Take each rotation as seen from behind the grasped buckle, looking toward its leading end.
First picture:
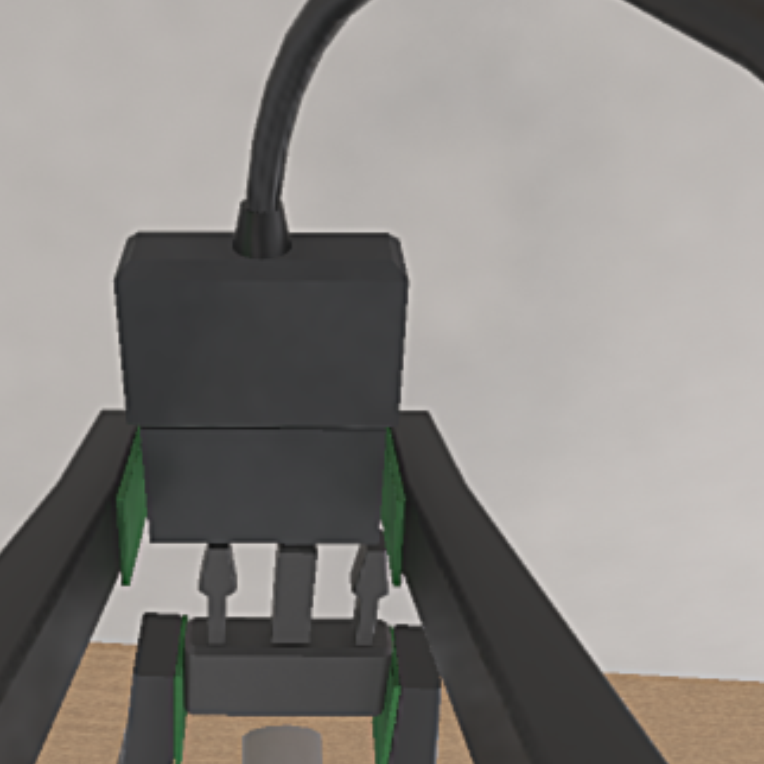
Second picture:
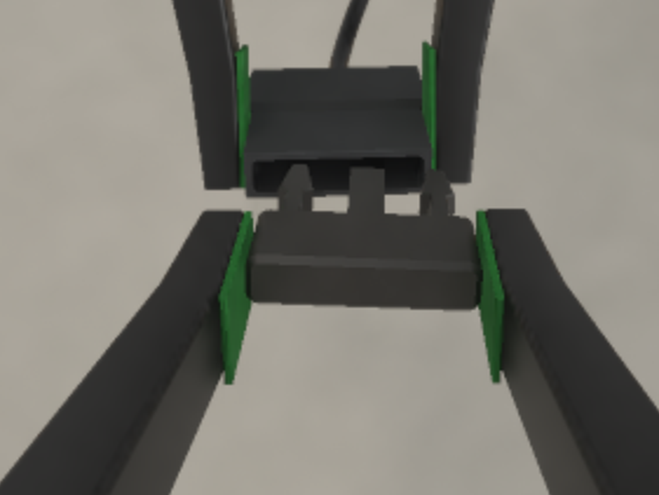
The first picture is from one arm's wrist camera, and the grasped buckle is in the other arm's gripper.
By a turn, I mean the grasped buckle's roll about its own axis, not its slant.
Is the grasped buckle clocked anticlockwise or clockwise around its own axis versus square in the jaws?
Clockwise
